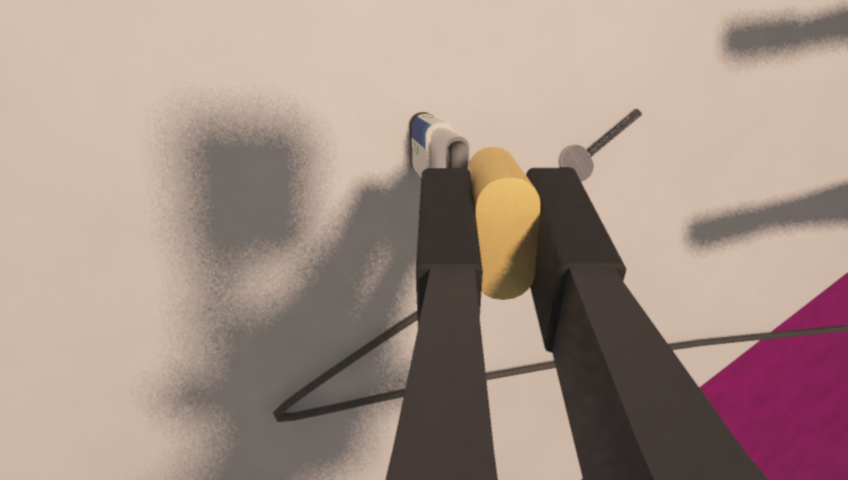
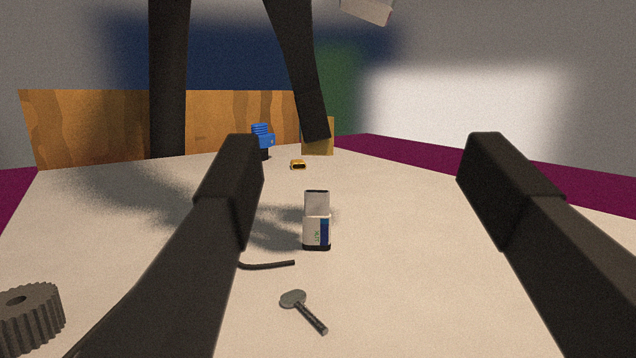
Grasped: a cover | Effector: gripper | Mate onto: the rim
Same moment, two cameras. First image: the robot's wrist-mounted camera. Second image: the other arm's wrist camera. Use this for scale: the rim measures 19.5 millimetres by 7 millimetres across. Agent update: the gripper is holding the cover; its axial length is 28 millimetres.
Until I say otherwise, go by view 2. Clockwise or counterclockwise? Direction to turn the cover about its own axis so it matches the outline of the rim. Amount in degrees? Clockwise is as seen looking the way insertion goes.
0°
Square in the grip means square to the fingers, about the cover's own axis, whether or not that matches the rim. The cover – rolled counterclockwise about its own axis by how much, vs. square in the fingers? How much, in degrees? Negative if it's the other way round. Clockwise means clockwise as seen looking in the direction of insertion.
0
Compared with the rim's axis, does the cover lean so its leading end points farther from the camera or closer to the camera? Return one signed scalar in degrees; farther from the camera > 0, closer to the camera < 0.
-14
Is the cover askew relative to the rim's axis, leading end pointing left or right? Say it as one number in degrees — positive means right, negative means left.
0
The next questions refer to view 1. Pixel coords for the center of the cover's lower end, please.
[490, 197]
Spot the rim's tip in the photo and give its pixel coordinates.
[457, 171]
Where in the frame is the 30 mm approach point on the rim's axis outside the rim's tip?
[493, 200]
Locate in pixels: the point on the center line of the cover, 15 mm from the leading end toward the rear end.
[498, 218]
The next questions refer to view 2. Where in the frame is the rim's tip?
[317, 191]
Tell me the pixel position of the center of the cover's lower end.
[317, 155]
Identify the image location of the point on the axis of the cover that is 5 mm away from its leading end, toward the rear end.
[317, 148]
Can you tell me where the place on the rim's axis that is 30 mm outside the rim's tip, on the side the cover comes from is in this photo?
[317, 152]
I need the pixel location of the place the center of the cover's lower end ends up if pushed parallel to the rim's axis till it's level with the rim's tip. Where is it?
[317, 191]
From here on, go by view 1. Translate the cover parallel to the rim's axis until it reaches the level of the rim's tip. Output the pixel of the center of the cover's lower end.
[457, 171]
